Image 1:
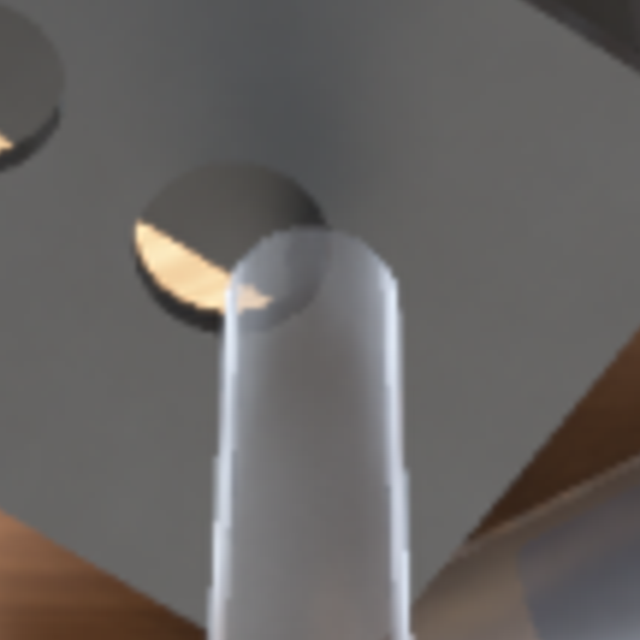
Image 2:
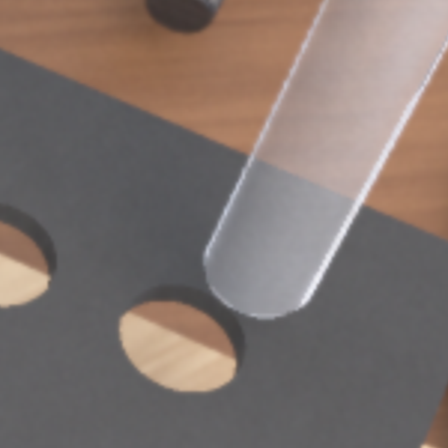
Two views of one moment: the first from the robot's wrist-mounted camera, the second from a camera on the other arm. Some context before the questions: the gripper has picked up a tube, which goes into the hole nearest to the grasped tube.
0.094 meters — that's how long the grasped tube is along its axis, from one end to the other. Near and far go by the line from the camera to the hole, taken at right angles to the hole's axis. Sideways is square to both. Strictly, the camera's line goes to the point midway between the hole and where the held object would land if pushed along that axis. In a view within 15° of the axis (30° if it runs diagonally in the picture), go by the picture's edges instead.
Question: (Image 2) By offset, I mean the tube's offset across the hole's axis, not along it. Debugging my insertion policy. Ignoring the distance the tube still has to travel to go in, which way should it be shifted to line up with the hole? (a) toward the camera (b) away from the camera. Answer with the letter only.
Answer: a
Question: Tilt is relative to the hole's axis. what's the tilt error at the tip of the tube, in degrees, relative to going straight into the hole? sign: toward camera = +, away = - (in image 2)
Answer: +2°
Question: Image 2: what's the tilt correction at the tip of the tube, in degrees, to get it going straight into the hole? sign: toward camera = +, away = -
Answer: -2°
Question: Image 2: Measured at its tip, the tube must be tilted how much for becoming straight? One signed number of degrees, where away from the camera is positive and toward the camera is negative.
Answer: +2°
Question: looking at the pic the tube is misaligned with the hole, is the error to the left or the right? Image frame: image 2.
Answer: to the right
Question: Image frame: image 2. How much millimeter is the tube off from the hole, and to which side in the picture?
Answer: 2.4 mm to the right
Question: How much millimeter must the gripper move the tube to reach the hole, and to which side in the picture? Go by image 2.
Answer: 2.4 mm to the left
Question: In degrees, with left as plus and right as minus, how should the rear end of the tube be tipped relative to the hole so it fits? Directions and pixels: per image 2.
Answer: -3°
